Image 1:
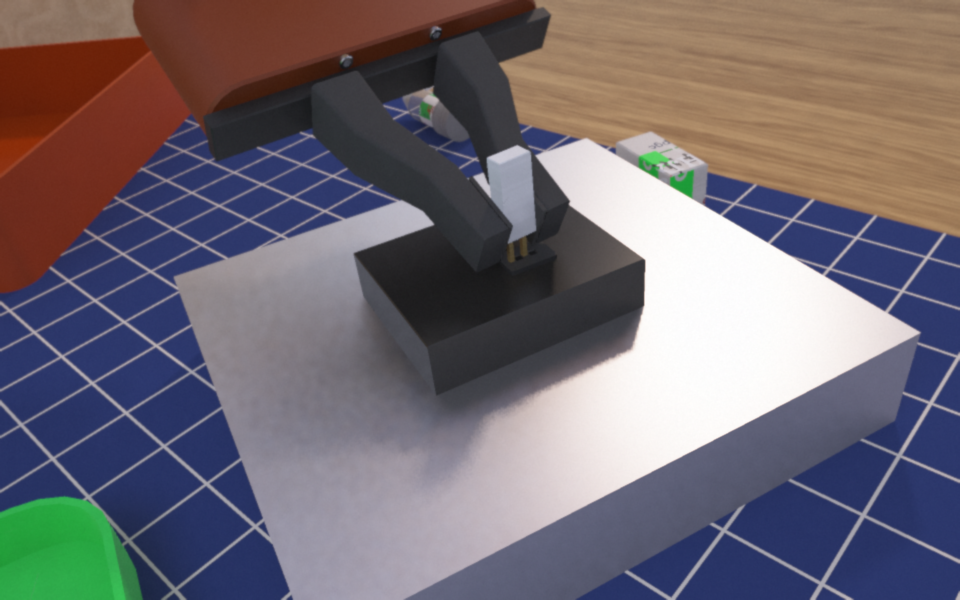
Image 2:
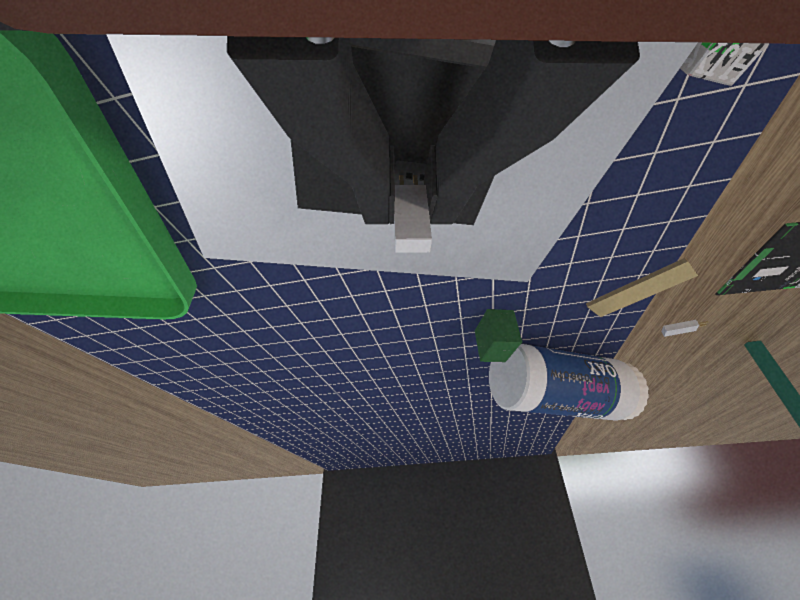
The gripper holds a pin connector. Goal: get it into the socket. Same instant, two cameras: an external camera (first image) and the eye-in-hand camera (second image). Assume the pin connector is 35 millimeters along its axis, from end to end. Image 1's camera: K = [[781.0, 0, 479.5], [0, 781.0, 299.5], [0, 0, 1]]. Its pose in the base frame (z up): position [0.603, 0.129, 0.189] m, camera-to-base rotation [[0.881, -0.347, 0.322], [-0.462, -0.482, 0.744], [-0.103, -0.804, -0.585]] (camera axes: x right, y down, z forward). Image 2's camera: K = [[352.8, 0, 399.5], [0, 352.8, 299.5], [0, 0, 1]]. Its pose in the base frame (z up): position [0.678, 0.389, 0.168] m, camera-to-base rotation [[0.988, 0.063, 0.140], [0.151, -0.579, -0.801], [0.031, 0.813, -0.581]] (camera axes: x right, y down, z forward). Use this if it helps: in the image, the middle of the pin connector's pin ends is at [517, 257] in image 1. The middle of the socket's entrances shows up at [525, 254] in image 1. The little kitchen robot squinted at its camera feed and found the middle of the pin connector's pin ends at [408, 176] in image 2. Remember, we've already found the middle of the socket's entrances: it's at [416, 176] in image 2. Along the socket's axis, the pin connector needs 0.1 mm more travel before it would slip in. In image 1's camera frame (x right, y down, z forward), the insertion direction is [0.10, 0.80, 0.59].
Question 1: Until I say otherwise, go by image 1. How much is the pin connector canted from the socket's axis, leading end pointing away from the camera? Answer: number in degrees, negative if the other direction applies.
0

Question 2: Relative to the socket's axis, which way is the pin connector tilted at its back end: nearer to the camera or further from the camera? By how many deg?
0°

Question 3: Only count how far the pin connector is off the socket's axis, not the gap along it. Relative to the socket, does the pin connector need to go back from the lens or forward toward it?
Back from the lens, 1.6 mm.

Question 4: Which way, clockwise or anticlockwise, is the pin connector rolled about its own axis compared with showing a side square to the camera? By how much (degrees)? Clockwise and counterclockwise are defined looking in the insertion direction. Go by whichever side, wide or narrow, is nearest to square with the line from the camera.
anticlockwise, 35°

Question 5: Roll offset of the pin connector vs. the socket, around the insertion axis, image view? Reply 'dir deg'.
ccw 7

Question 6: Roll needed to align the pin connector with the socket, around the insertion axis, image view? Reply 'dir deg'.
cw 7
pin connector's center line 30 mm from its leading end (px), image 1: [510, 171]
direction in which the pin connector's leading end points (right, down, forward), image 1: [0.10, 0.80, 0.59]
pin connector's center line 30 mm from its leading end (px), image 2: [412, 234]
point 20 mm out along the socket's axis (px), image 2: [419, 213]
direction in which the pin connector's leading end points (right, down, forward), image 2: [-0.03, -0.81, 0.58]
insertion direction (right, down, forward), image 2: [-0.03, -0.81, 0.58]
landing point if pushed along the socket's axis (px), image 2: [408, 176]
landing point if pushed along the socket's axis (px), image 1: [517, 258]
